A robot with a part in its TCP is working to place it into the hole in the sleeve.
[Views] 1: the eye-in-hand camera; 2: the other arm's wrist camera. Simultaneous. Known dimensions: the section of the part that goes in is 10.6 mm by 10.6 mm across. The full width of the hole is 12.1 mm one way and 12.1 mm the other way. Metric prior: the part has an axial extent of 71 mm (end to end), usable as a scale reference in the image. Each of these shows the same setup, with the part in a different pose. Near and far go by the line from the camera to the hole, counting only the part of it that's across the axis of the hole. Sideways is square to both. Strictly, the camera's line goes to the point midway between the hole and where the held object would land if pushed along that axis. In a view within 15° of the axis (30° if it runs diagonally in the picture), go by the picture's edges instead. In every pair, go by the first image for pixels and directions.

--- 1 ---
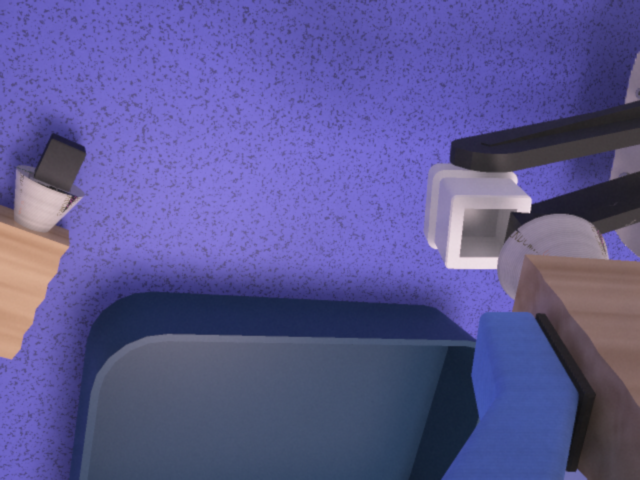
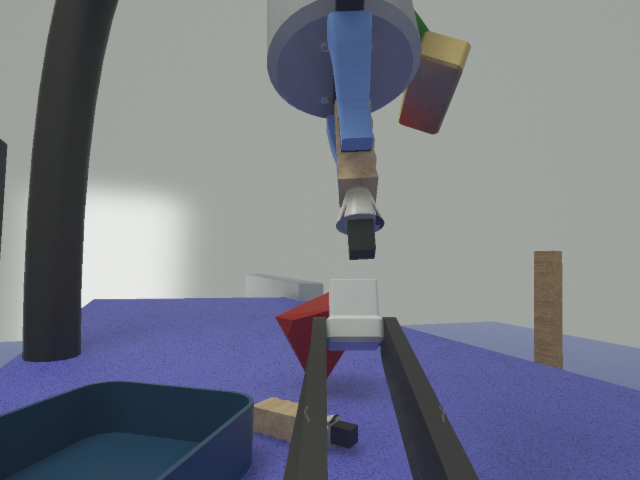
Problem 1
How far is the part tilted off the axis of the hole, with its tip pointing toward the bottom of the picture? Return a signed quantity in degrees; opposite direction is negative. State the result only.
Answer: -1.7
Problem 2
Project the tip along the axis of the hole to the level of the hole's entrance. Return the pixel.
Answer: (513, 217)
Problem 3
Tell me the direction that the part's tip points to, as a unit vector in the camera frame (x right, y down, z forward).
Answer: [-0.02, -0.40, 0.92]
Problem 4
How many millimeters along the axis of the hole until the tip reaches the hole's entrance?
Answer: 11 mm

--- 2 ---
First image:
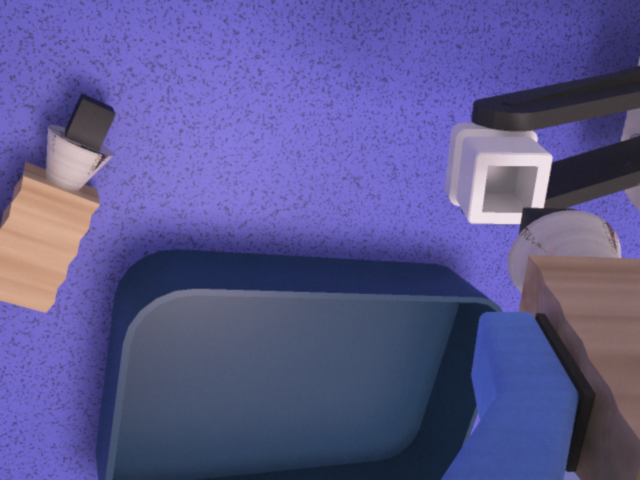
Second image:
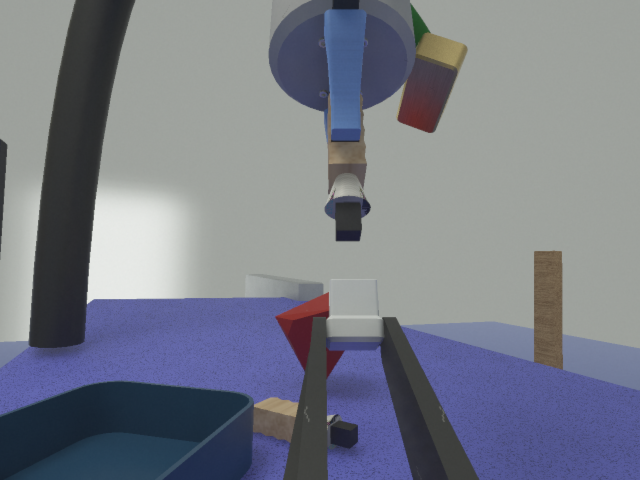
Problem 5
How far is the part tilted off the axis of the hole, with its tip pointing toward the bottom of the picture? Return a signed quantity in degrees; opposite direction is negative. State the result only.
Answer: -0.2
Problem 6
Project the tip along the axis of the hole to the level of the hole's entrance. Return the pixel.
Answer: (513, 193)
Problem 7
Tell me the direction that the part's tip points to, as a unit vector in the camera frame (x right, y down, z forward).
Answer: [0.04, -0.43, 0.90]
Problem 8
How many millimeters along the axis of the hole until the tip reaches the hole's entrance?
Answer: 22 mm

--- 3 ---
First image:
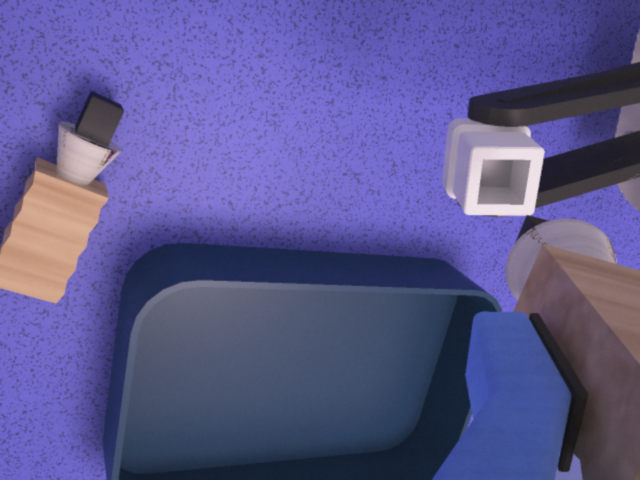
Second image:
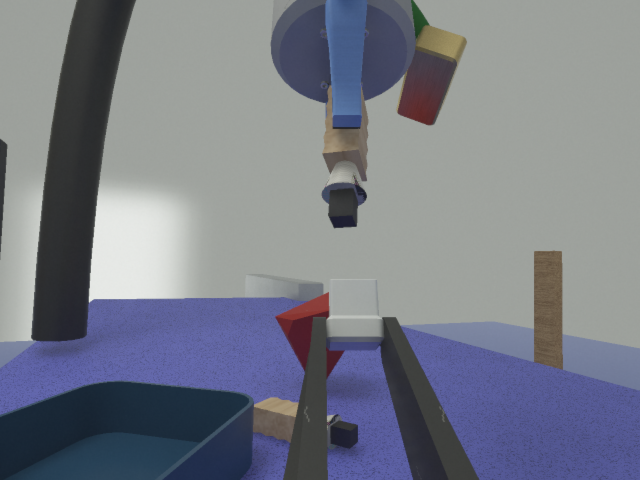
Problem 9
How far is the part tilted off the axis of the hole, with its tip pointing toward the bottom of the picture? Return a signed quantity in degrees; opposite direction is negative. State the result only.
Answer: +3.8
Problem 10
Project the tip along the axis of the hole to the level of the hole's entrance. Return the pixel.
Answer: (502, 194)
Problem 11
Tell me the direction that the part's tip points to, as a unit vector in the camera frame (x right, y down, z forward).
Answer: [0.03, -0.36, 0.93]
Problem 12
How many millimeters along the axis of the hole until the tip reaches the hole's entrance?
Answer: 29 mm

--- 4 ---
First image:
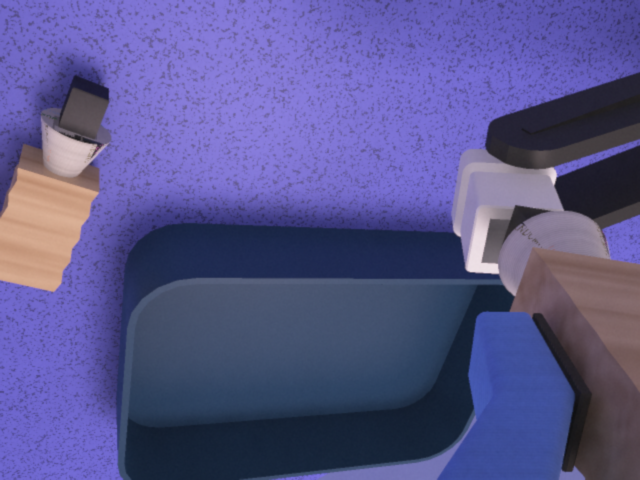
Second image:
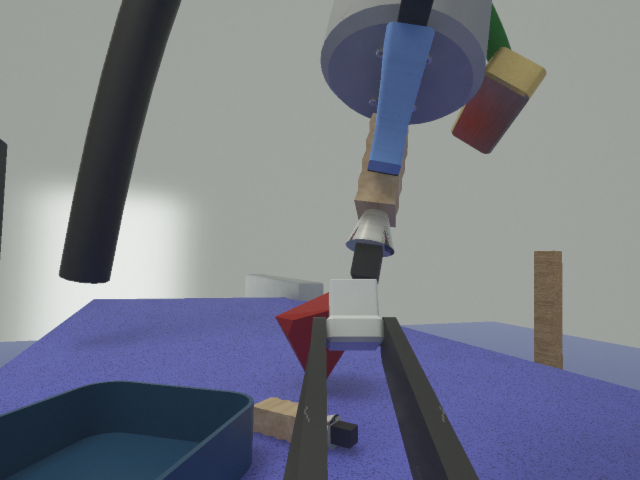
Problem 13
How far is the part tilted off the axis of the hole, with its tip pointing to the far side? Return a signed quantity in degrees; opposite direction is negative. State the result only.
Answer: +8.5
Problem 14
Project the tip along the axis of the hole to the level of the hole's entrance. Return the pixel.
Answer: (529, 225)
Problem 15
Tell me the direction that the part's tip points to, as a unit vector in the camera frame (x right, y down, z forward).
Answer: [-0.01, -0.42, 0.91]
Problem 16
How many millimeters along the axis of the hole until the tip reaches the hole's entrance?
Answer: 2 mm

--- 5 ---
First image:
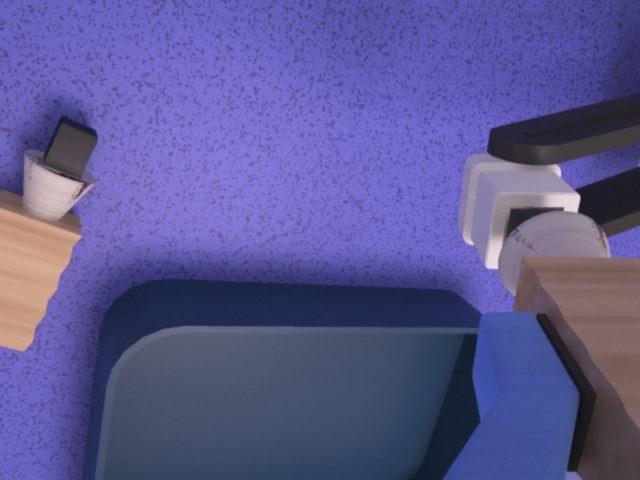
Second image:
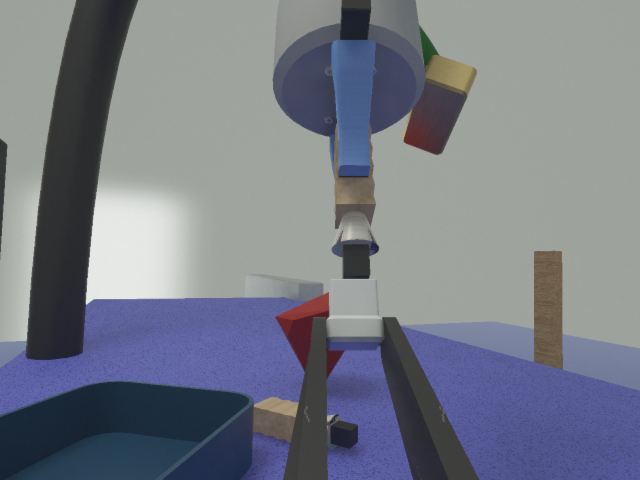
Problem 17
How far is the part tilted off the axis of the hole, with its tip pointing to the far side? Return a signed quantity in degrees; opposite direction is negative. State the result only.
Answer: 0.0
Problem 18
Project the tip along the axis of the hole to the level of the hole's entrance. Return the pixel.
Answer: (526, 224)
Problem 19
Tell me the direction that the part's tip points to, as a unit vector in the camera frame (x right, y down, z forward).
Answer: [-0.01, -0.42, 0.91]
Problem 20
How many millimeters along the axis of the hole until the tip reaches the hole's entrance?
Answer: 3 mm

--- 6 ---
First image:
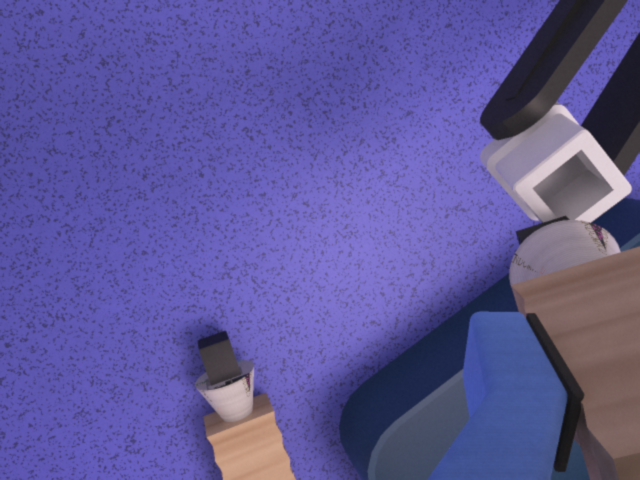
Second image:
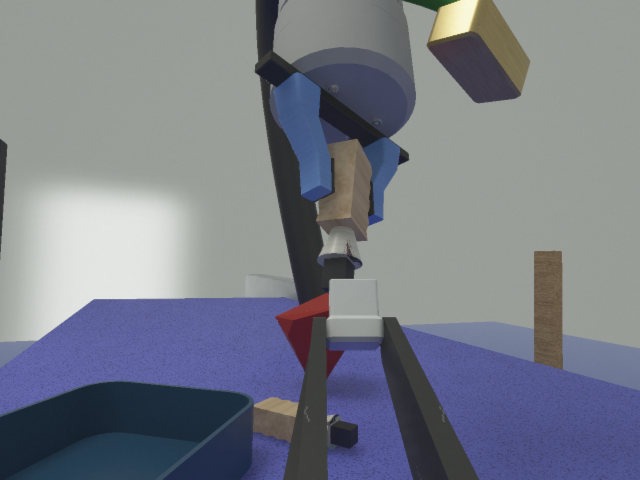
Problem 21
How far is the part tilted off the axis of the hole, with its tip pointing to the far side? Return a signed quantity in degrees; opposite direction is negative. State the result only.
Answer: +5.9
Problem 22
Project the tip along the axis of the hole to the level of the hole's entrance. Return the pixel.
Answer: (543, 242)
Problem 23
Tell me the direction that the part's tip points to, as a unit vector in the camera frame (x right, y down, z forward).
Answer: [0.06, -0.35, 0.93]
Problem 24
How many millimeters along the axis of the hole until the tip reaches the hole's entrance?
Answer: 1 mm
